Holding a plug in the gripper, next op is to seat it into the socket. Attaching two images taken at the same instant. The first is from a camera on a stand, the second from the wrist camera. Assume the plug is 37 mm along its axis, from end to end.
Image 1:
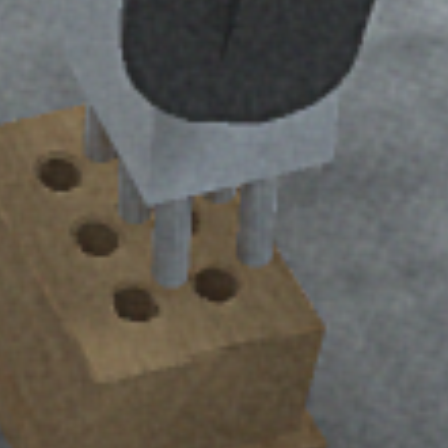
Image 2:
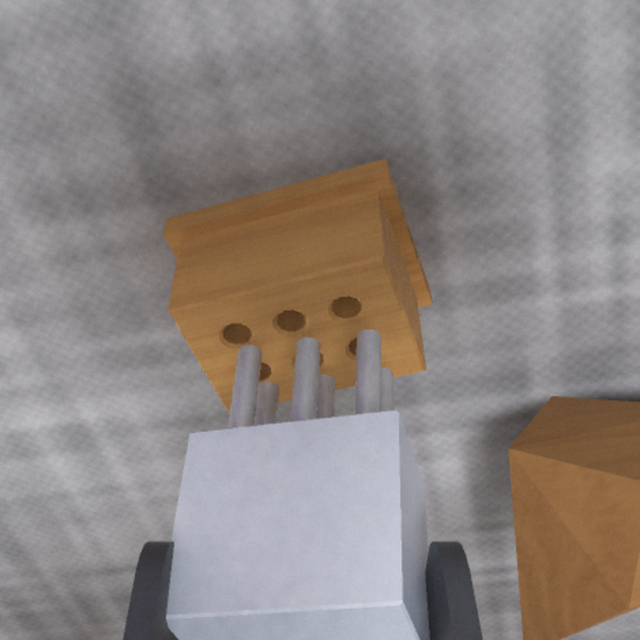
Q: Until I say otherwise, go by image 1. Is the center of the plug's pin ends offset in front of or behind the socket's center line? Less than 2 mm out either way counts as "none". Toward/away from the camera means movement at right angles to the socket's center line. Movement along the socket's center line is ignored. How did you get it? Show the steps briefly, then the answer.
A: Image 1: tip at (176, 201), socket at (137, 226)
Image 2: tip at (316, 363), socket at (300, 342)
Let g be the gap along the axis, d the offset away from image 1's camera, and s the offset to the right in image 1
s ≈ 2.9 mm
In image 1 it looks 3.0 mm out along the axis: 0.66 g + 0.75 d = 3.0
In image 2 it looks 2.7 mm out along the axis: 0.71 g - 0.19 d - 0.68 s = 2.7
Solving: g = 6.2 mm, d = -1.4 mm
Final answer: none
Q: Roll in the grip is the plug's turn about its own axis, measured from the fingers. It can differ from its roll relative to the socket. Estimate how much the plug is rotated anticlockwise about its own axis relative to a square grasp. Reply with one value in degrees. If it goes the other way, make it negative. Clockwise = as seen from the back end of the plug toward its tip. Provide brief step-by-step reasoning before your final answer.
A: Across its tip, its midline runs from (123, 214) to (229, 188)
Square in the fingers, that would run from (119, 203) to (233, 199)
So it's rolled about 15° anticlockwise
Final answer: +15
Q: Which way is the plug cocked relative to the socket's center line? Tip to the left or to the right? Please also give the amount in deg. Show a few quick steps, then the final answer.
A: Tip at (176, 201)
10 mm back along its center line: (181, 124)
If it were straight, that would be at (192, 127)
The difference has a component of 12.3 px to the left
At about 11.54 px/mm, that's 12.3 / 11.54 = 1.1 mm
Its back end leans asin(1.1 / 10) = 6° that way, so its tip points to the right
Final answer: right, 6 degrees
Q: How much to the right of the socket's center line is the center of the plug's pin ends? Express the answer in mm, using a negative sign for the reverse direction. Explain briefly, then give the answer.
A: Tip at (176, 201), socket at (137, 226)
Gap along the axis ≈ 6.2 mm
Pushed straight in, it lands at (166, 245)
Its miss has a component of 32.6 px to the right
Scale that way ≈ 11.21 px/mm
Offset = 32.6 / 11.21 = 2.9 mm
Final answer: +2.9
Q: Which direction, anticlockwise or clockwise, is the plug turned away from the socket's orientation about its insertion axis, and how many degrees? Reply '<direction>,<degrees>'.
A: clockwise,4
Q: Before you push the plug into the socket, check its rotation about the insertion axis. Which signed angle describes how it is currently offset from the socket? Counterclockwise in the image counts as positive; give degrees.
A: -4°
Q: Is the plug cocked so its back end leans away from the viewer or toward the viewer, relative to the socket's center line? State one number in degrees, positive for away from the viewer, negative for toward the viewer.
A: +1
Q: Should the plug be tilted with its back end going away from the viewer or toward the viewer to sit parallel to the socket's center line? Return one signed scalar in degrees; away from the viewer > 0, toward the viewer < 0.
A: -1
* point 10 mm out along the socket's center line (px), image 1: (152, 154)
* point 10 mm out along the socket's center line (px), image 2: (299, 397)
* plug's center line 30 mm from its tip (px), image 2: (303, 582)
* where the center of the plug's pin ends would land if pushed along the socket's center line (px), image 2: (316, 330)
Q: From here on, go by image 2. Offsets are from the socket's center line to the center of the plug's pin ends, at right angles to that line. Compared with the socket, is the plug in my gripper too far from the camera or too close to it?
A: It's too close to the camera.
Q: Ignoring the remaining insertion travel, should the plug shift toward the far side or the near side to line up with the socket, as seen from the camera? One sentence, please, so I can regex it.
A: It should shift toward the far side.
